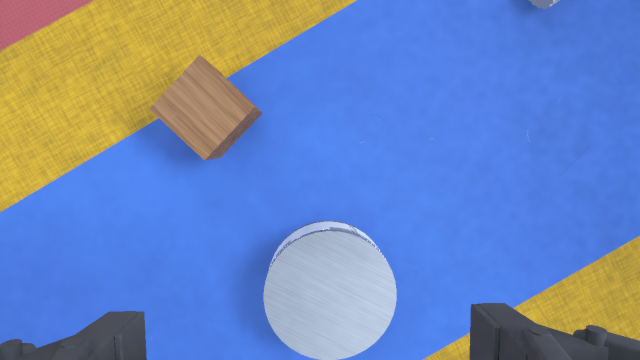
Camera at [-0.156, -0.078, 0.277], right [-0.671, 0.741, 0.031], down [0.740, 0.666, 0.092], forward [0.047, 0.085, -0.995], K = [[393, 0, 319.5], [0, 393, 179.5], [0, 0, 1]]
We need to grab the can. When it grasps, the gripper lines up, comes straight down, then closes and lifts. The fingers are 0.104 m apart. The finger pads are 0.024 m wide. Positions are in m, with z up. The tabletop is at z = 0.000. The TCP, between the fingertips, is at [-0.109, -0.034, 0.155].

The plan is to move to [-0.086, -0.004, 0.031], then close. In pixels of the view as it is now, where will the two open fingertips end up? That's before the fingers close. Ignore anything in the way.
[239, 302] and [399, 298]

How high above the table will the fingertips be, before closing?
0.031 m

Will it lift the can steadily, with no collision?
Yes
